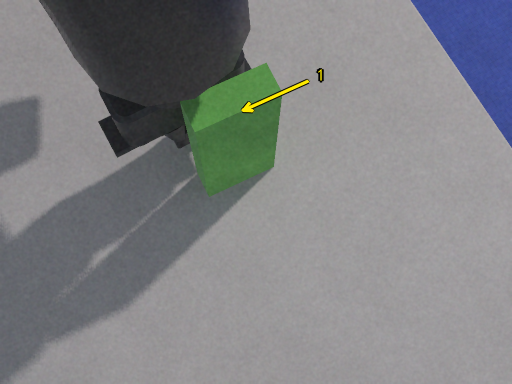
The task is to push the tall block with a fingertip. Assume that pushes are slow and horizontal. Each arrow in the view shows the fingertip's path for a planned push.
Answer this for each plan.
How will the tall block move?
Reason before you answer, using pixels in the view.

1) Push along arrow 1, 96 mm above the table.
Center of mass: [233, 139]
Path: [307, 81] to [243, 110]
The push is 96 mm up, and the edge of the base is 22 mm past the center of mass.
Tipping takes table friction over about 0.2, and most tables have more.
Answer: It starts to tip over.
